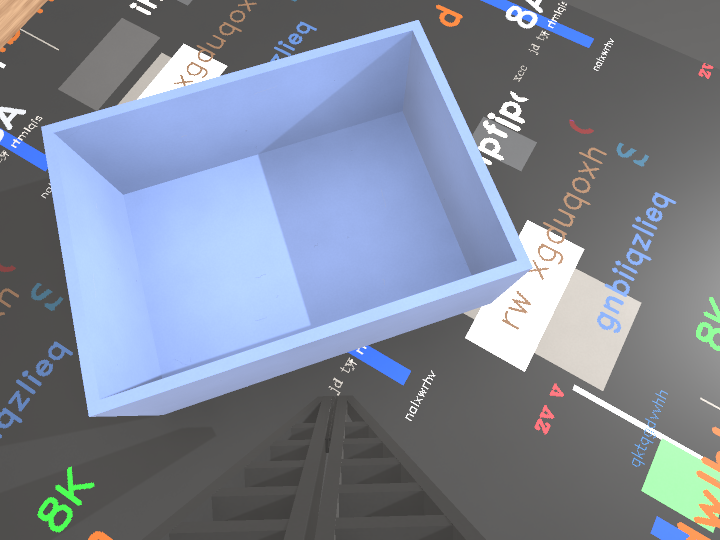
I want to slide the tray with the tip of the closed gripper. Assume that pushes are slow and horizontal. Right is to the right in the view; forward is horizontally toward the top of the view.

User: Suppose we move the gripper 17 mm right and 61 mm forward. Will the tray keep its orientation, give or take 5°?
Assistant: No

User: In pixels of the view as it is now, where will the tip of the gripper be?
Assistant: (381, 233)

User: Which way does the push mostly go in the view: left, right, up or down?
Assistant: up

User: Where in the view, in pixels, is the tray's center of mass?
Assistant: (289, 229)

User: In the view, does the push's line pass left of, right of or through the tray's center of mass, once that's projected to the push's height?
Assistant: Right of it
